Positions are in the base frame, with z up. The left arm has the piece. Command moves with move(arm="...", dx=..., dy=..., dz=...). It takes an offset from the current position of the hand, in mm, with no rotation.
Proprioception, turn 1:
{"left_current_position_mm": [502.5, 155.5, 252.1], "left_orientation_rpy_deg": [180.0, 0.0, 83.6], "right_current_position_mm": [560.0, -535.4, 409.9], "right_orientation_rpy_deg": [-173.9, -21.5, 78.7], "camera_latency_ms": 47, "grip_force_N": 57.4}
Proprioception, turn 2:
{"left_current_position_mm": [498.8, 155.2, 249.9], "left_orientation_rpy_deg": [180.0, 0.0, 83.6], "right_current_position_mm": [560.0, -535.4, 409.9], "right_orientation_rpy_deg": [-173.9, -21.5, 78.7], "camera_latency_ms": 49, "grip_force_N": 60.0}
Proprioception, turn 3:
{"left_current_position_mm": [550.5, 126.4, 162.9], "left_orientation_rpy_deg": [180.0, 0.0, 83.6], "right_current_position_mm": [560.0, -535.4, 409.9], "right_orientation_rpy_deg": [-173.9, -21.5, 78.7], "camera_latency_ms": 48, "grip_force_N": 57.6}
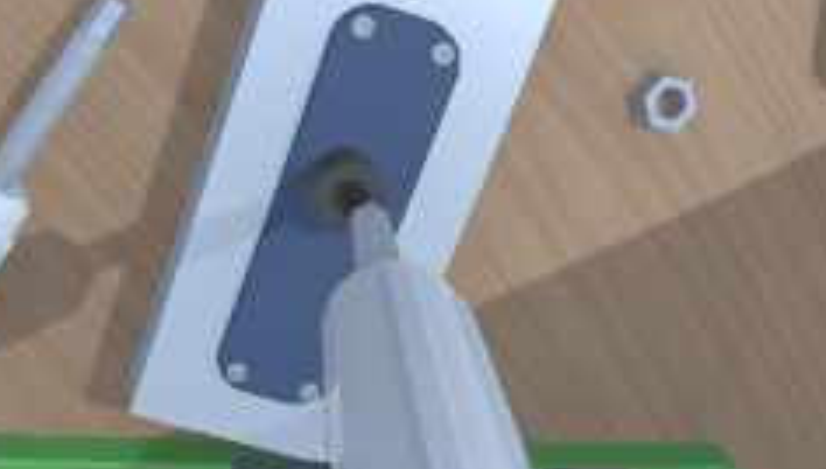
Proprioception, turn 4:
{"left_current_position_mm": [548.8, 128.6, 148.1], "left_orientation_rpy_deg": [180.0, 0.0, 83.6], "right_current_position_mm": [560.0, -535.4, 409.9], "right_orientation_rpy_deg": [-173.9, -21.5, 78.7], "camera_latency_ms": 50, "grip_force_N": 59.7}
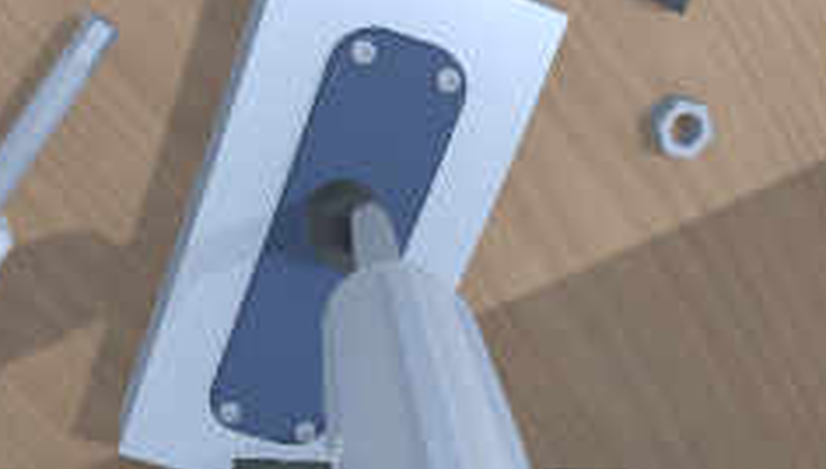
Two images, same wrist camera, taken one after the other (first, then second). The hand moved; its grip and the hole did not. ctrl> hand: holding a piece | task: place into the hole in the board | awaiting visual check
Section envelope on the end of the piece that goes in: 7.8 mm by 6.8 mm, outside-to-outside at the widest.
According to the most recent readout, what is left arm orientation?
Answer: [180.0, 0.0, 83.6]
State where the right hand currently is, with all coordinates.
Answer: [560.0, -535.4, 409.9]
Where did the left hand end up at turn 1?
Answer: [502.5, 155.5, 252.1]
